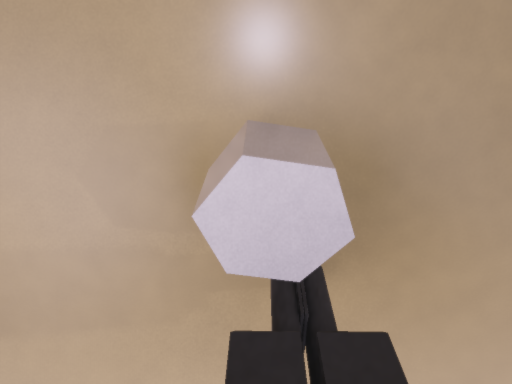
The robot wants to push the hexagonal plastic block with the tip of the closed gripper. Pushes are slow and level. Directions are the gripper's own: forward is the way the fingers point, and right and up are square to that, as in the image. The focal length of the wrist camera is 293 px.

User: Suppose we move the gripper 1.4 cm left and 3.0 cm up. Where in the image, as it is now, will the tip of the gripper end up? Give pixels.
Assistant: (253, 208)

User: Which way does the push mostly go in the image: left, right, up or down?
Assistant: up

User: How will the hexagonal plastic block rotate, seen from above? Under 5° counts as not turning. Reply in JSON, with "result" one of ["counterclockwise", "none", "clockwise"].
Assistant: {"result": "clockwise"}
